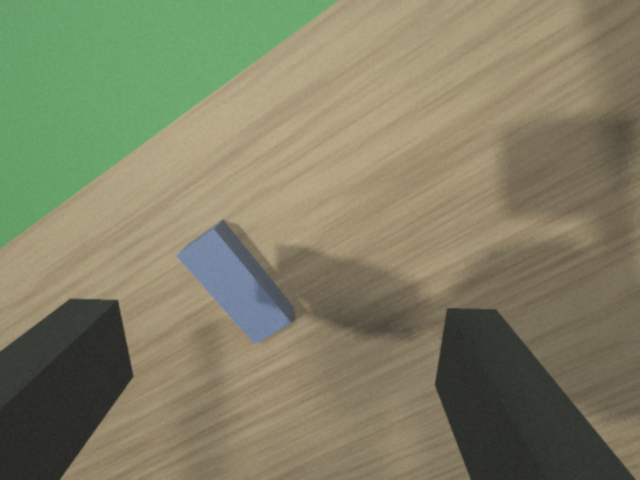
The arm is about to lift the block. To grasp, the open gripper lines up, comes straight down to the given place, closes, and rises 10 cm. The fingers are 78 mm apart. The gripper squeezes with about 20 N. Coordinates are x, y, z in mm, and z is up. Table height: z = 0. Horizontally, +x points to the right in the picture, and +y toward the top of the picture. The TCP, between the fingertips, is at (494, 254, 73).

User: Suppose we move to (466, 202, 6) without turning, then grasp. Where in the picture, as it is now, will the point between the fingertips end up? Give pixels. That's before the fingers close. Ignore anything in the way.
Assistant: (243, 347)

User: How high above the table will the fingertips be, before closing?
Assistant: 6 mm

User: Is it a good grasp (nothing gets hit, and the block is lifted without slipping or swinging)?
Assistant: No.
